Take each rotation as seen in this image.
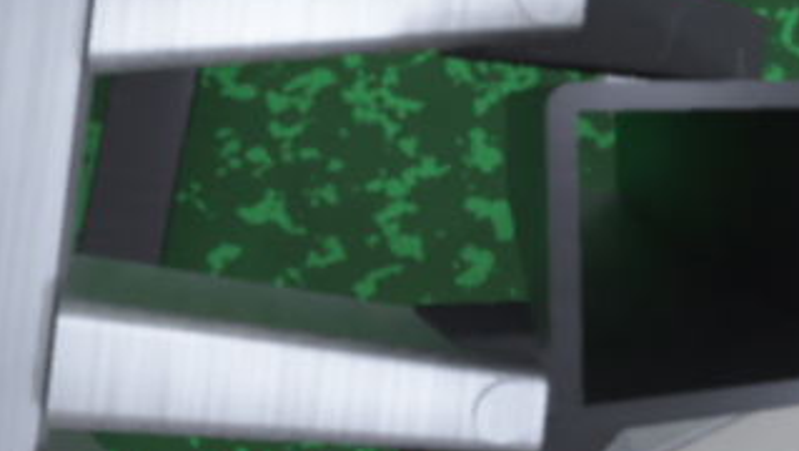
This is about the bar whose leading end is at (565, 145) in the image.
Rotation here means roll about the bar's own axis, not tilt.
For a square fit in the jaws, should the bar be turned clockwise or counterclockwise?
clockwise
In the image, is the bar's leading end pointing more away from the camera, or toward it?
away
